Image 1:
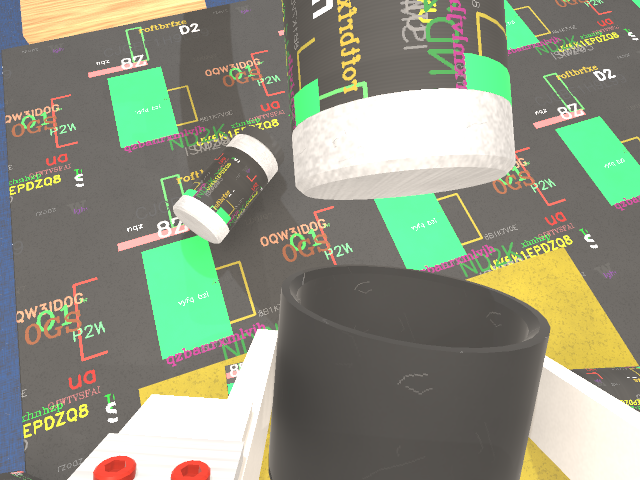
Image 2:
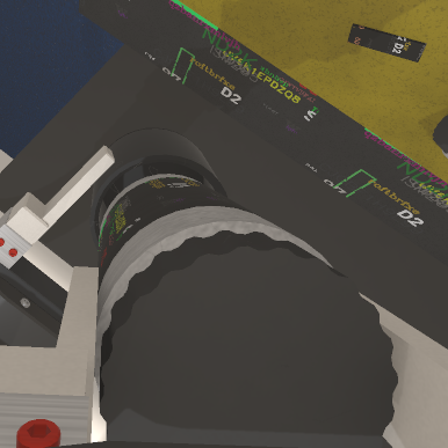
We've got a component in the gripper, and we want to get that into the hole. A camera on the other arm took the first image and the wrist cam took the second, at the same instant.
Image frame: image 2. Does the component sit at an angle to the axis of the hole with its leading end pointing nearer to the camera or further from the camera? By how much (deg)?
Further, 13°
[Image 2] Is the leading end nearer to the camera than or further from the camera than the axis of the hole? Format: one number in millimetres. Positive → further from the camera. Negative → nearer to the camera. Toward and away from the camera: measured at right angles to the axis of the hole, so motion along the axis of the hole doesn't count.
-5.7
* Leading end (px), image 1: [400, 187]
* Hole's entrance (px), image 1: [407, 295]
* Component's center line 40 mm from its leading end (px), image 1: [388, 31]
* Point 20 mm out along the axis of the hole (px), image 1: [417, 219]
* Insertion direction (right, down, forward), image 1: [-0.09, 0.98, 0.18]
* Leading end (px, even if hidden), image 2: [165, 239]
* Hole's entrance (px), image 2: [160, 222]
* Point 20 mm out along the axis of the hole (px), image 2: [165, 242]
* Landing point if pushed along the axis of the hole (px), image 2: [159, 211]
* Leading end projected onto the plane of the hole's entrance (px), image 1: [387, 290]
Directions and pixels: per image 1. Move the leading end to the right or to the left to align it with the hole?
Right
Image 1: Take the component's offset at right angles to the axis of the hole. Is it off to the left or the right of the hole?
left
